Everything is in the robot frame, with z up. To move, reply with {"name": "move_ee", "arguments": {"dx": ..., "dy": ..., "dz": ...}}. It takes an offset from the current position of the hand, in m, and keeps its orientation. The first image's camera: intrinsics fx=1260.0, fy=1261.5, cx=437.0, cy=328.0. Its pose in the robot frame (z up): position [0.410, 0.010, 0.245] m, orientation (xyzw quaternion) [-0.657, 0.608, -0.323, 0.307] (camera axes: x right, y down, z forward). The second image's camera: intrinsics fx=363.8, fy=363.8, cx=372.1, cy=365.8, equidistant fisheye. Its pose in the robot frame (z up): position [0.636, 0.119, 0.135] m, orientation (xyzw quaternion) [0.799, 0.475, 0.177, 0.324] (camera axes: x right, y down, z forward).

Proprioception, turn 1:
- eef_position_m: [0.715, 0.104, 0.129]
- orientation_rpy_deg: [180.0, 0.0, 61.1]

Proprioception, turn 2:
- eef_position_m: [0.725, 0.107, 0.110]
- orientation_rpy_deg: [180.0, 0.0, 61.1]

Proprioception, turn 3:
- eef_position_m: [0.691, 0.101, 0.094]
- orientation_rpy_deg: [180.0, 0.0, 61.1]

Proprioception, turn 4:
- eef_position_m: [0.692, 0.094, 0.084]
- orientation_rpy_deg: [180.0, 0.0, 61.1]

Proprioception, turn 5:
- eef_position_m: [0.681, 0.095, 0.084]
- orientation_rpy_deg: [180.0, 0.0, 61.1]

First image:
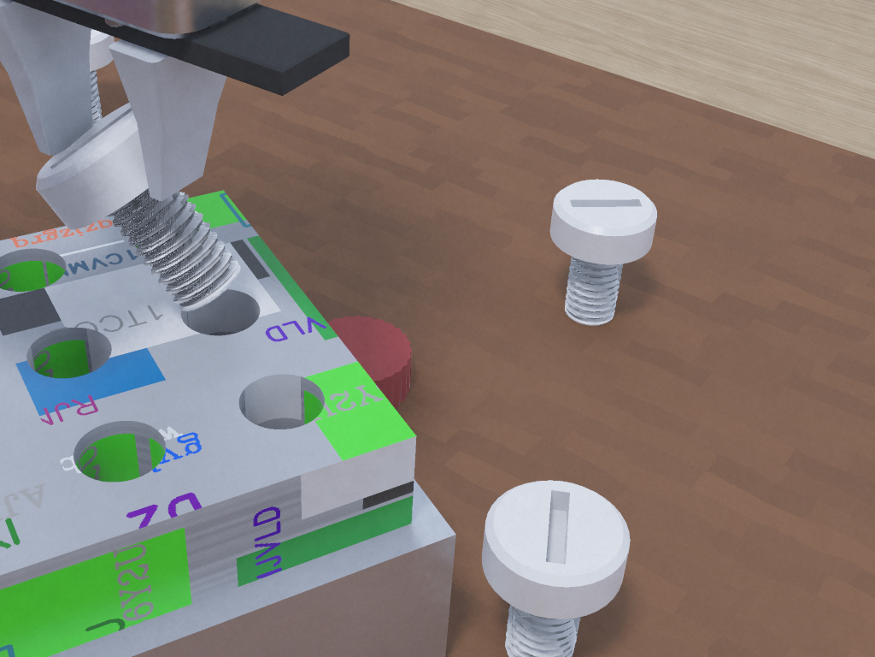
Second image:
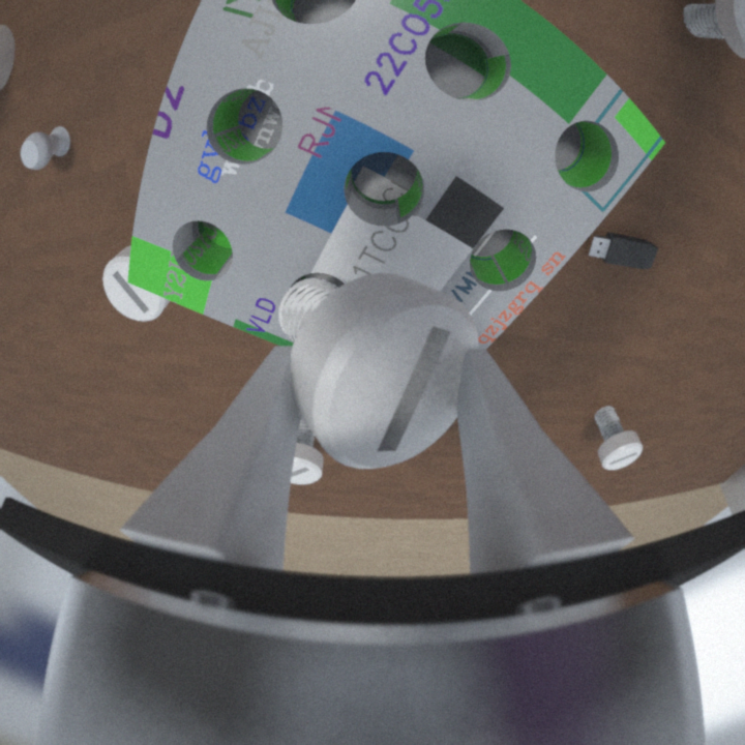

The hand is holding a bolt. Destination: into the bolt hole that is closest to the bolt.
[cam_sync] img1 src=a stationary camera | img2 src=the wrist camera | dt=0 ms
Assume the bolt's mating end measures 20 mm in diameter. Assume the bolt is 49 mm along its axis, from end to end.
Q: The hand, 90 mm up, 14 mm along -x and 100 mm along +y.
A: {"name": "move_ee", "arguments": {"dx": -0.014, "dy": 0.100, "dz": 0.090}}
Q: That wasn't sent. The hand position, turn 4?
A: [0.692, 0.094, 0.084]
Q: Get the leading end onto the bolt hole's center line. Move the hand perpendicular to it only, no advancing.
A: {"name": "move_ee", "arguments": {"dx": 0.004, "dy": -0.001, "dz": 0.000}}
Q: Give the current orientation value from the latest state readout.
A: [180.0, 0.0, 61.1]
